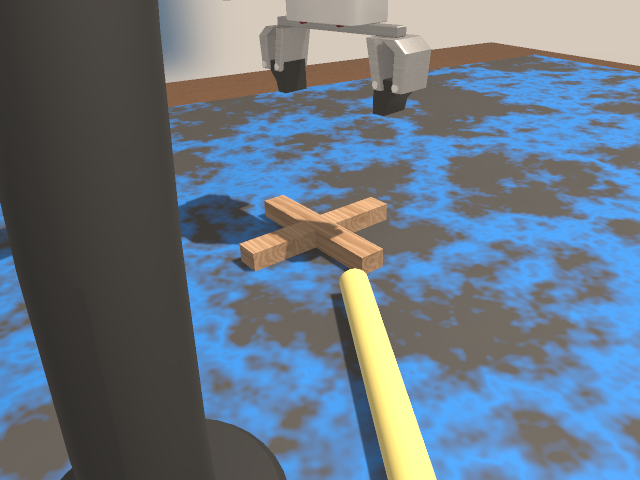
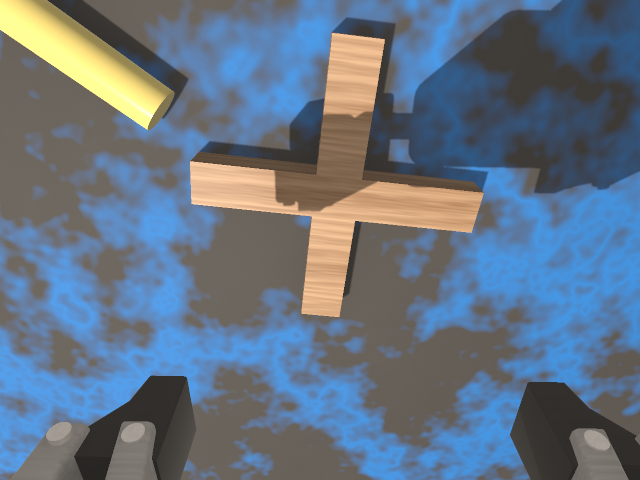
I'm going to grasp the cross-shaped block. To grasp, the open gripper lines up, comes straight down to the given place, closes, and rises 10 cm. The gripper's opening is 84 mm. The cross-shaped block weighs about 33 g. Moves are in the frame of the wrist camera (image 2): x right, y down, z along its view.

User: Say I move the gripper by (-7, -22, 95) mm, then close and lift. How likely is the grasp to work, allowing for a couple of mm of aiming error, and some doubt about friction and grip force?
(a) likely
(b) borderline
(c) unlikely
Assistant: a
